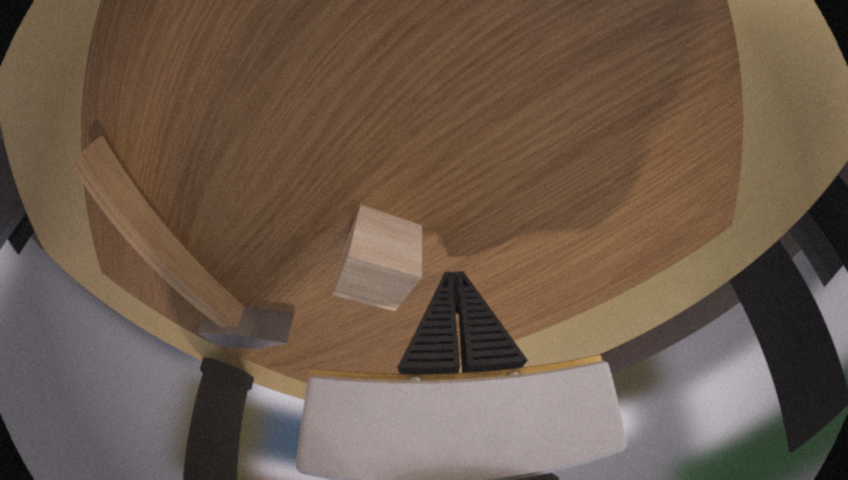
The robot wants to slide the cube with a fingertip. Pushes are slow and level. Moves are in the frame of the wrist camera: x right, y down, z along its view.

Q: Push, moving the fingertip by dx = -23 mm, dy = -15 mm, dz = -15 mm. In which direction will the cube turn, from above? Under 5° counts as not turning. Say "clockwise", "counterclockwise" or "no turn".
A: counterclockwise

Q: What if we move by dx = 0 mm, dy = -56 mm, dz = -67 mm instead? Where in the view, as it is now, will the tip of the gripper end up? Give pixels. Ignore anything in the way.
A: (477, 96)
